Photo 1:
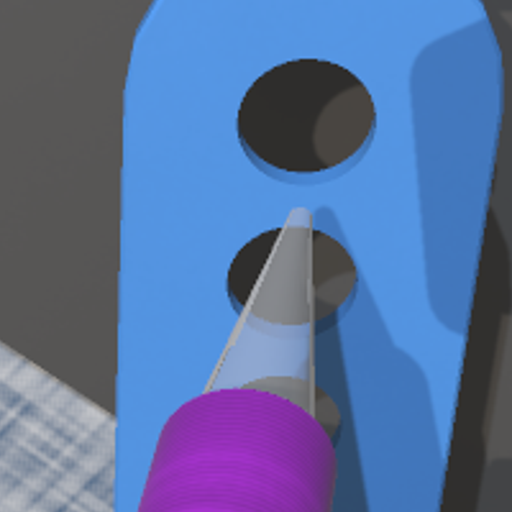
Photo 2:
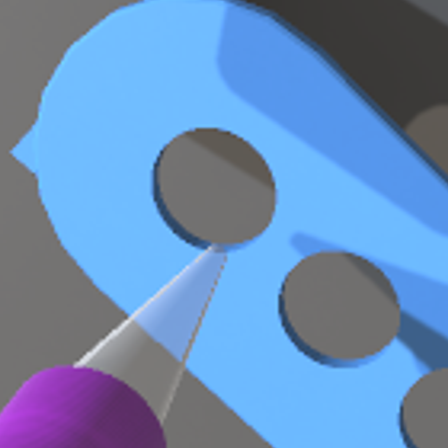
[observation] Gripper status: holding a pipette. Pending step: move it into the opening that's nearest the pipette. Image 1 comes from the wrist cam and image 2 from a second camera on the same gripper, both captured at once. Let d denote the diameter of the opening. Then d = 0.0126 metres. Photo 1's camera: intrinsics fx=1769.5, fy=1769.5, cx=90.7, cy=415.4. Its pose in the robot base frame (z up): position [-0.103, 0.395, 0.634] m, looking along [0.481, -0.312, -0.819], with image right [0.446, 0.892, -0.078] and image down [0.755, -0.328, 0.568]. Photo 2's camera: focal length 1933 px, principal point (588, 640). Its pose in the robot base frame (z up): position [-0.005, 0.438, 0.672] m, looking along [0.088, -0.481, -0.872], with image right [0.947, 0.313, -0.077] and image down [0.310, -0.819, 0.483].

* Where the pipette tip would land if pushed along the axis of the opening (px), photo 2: (242, 223)
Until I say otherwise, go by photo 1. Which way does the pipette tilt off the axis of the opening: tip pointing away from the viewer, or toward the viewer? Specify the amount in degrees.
1° toward
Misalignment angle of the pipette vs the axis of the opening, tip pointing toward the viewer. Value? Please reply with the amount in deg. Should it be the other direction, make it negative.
1
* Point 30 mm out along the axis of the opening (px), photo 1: (314, 291)
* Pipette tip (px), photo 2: (217, 254)
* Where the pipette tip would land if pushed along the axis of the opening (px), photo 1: (298, 163)
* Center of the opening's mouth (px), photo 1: (306, 123)
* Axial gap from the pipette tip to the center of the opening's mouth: 10.3 mm
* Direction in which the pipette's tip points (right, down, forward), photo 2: [0.14, -0.58, 0.80]
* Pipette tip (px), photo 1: (300, 216)
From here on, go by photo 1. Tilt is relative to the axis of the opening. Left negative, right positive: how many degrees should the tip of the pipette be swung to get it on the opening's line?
-8°
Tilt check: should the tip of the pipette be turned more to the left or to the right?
left
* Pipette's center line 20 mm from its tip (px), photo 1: (272, 343)
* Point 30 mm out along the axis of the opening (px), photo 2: (127, 289)
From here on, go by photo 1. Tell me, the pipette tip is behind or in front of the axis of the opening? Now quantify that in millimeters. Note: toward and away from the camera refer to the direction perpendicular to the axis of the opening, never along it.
4.0 mm behind
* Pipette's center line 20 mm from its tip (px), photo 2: (149, 350)
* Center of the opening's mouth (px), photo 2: (213, 191)
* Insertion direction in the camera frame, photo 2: [0.08, -0.48, 0.87]
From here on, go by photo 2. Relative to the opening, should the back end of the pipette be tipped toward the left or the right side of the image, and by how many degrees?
Toward the right side, 4 degrees
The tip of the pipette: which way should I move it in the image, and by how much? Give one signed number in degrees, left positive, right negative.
4°
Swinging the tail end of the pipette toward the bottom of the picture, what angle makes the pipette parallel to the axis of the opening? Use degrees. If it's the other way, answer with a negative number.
-7
